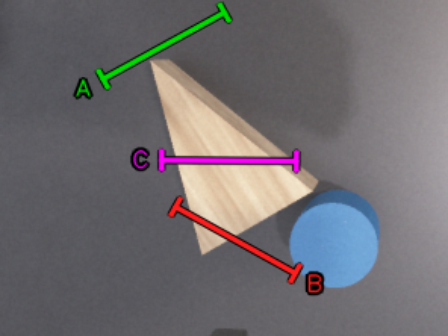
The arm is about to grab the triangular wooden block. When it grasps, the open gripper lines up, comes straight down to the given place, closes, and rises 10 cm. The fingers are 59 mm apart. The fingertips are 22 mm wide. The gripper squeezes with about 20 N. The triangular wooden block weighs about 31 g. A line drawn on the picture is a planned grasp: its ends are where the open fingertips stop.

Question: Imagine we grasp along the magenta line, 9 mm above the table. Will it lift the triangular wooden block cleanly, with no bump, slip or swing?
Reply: No
